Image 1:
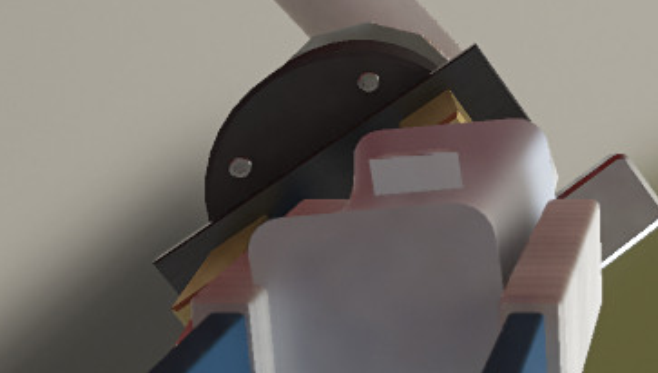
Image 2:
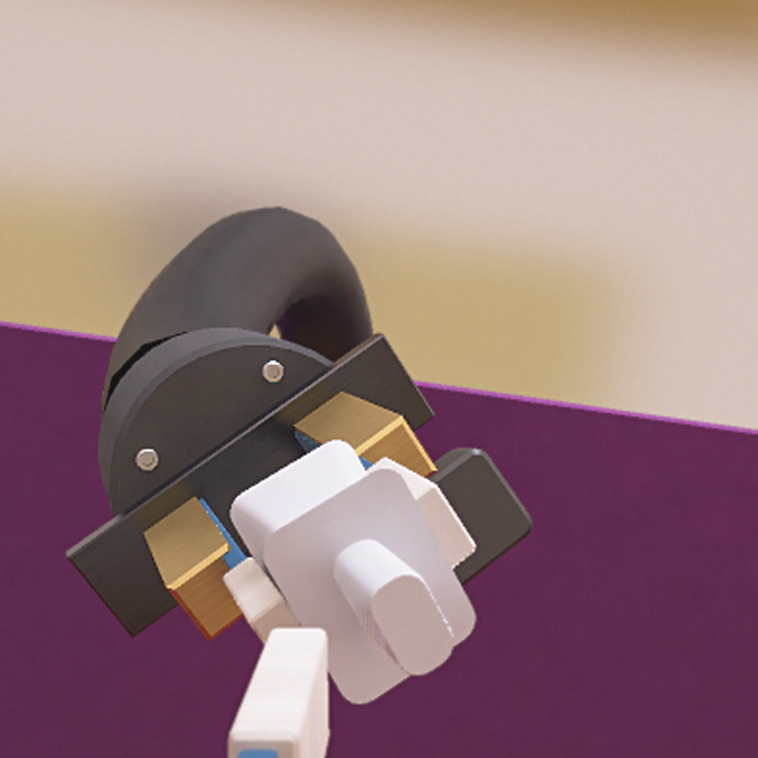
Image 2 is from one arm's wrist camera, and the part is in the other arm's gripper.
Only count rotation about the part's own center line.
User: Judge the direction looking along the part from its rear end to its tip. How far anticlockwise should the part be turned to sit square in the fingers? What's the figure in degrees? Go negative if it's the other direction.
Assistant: -5

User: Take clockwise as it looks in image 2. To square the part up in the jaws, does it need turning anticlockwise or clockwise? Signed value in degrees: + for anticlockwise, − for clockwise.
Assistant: 5

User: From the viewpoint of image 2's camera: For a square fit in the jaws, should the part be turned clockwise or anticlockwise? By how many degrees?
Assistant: 5° anticlockwise
